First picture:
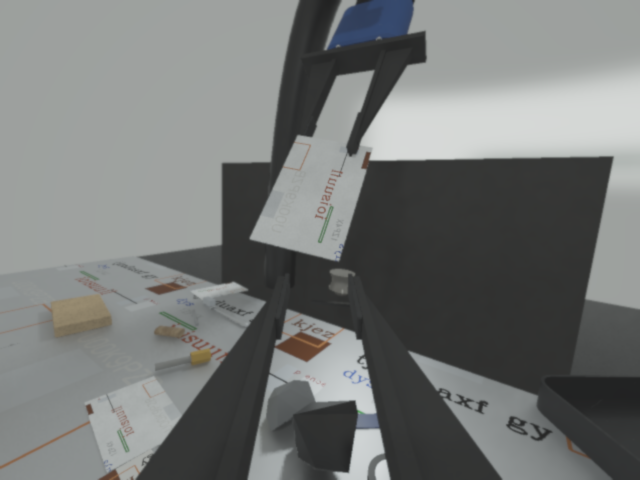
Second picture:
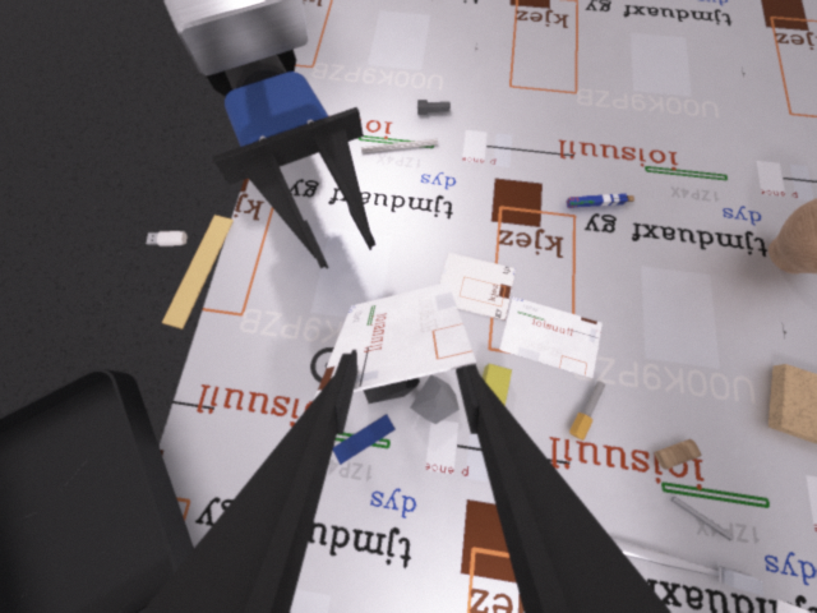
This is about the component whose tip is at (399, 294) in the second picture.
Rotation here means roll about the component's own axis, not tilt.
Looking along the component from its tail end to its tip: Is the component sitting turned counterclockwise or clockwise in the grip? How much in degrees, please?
counterclockwise, 15°
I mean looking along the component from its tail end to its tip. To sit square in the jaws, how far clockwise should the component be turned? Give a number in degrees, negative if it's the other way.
15
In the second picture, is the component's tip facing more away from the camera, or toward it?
away
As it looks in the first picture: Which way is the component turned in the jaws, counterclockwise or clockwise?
clockwise
